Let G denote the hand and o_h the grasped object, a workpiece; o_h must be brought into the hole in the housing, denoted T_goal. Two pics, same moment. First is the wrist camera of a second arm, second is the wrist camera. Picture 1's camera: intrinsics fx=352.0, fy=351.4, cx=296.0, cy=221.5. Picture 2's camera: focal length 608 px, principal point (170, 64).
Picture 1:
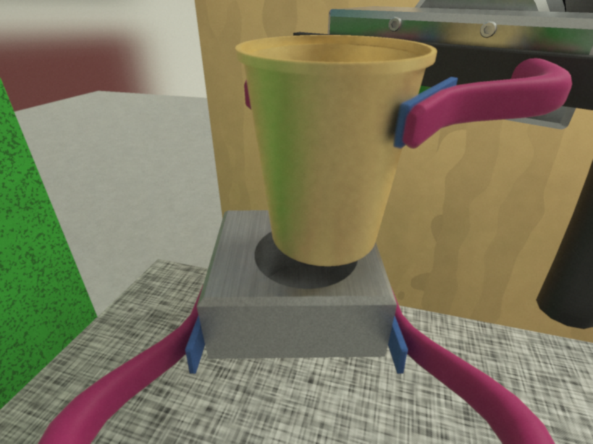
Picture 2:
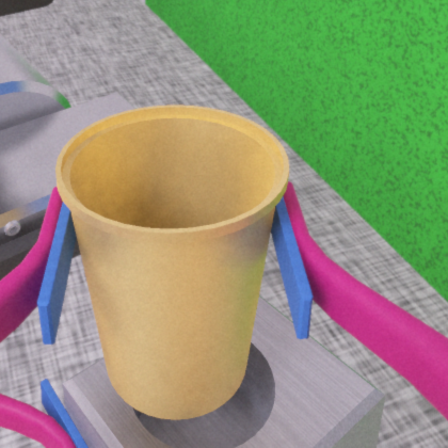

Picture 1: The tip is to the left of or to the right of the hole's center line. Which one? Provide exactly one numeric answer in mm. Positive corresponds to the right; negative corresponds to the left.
5
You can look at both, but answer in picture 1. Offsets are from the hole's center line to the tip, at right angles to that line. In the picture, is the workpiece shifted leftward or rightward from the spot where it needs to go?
It's shifted rightward.
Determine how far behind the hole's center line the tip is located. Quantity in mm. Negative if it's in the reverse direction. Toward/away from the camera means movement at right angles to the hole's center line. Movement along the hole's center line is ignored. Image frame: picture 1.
-2
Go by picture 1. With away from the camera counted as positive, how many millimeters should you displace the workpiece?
2 mm
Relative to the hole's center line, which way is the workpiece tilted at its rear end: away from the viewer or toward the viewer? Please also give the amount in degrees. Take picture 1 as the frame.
0°
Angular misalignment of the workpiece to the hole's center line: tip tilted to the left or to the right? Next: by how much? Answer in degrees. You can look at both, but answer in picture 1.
0°
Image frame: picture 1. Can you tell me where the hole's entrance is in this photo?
(306, 252)
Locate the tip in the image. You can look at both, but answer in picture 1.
(323, 232)
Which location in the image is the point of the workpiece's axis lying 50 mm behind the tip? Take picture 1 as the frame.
(333, 56)
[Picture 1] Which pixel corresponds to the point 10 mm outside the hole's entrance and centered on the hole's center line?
(306, 227)
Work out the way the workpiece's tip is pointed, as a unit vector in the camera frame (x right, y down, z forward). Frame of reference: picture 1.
[0.00, 0.83, 0.55]
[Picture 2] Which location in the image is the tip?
(176, 354)
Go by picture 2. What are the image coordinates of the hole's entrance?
(201, 381)
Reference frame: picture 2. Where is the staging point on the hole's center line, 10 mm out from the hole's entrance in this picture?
(201, 350)
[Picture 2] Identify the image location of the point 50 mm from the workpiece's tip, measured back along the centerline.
(172, 167)
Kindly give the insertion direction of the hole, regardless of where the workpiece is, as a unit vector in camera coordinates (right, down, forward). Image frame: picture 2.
[0.02, 0.92, 0.40]
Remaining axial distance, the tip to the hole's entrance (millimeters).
10 mm
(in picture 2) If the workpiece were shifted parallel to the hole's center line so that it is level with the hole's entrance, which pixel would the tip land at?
(177, 385)
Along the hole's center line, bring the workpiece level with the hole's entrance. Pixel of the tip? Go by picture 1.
(322, 257)
